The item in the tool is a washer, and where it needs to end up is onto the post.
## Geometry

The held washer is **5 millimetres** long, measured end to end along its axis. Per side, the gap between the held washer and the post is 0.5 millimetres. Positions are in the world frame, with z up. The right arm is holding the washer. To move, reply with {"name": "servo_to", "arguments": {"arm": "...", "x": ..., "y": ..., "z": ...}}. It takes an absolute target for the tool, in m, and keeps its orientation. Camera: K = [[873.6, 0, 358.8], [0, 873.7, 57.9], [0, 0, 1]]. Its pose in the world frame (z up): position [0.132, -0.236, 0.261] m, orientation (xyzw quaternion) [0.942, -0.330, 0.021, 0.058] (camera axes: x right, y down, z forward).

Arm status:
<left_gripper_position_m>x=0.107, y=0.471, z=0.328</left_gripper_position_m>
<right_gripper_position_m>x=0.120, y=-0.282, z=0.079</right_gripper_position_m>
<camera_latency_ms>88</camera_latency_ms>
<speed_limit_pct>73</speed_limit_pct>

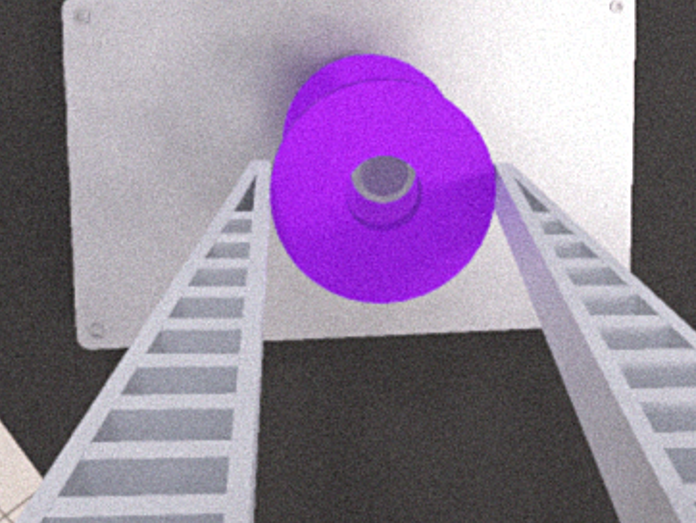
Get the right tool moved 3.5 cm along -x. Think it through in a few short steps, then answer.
Now at x=0.120, y=-0.282, z=0.079
Move by x=-0.035, y=0.000, z=0.000
x: 0.120 - 0.035 = 0.085
y: -0.282 + 0.000 = -0.282
z: 0.079 + 0.000 = 0.079
Answer: {"name": "servo_to", "arguments": {"arm": "right", "x": 0.085, "y": -0.282, "z": 0.079}}
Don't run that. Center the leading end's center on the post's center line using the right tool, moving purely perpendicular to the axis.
{"name": "servo_to", "arguments": {"arm": "right", "x": 0.122, "y": -0.283, "z": 0.079}}
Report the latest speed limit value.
73%
